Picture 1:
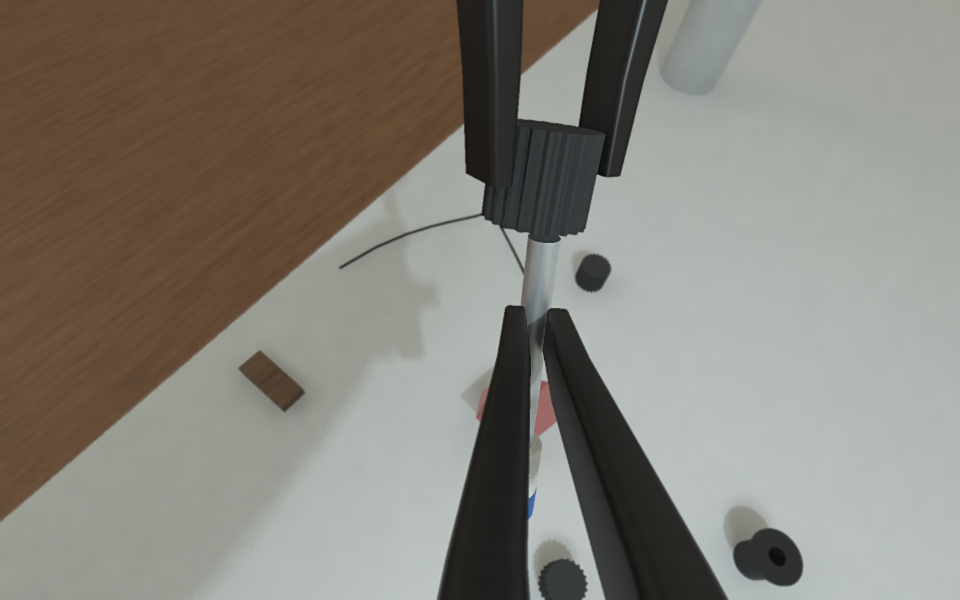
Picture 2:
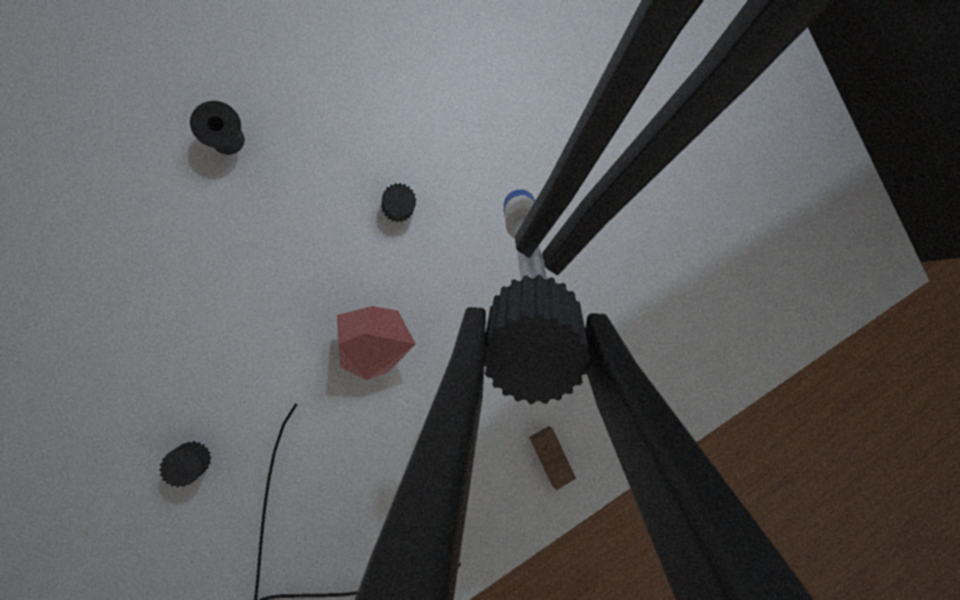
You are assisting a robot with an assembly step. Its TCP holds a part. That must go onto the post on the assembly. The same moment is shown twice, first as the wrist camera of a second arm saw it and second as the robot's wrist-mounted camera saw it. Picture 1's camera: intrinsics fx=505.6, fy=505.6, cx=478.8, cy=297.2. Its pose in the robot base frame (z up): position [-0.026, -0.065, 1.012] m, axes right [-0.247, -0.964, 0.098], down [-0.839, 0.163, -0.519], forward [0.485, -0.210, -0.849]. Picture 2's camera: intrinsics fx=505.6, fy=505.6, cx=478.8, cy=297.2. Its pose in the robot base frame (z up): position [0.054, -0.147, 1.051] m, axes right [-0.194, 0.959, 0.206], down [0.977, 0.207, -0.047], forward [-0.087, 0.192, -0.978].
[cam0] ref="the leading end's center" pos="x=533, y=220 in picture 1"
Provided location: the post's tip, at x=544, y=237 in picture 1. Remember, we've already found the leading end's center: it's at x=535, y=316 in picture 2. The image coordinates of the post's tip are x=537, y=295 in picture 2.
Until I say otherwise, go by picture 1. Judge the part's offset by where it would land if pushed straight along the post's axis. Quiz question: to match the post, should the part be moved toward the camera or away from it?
Toward it
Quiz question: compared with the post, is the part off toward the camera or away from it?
Away from it
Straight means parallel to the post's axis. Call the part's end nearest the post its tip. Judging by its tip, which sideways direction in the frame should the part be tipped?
Right
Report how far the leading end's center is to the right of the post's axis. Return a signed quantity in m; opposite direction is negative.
-0.003
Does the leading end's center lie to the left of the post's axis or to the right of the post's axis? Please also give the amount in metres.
left, 0.003 m
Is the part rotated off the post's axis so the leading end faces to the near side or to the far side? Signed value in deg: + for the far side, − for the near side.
-4
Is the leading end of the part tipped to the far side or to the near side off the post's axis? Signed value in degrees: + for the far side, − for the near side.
-4
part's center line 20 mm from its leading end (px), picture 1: x=547, y=132
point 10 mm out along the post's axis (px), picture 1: x=549, y=194
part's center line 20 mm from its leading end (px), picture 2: x=535, y=357
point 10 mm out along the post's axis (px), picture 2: x=540, y=312
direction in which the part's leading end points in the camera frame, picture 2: [0.10, -0.45, 0.89]
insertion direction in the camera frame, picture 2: [0.02, -0.43, 0.90]
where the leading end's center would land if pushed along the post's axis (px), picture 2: x=534, y=312
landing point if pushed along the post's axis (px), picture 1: x=532, y=229
